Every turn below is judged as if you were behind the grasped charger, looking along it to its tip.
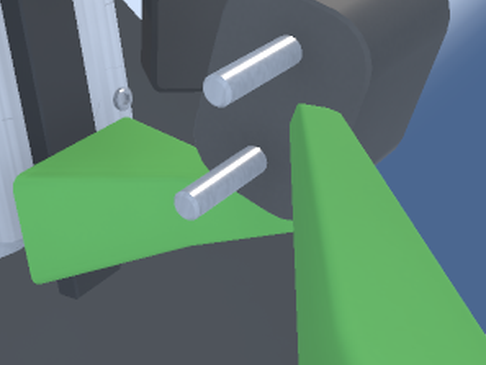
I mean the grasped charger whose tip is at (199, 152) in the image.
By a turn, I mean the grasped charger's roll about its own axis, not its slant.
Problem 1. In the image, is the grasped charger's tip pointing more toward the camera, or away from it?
Toward

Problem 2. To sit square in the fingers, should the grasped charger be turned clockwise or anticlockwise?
Clockwise
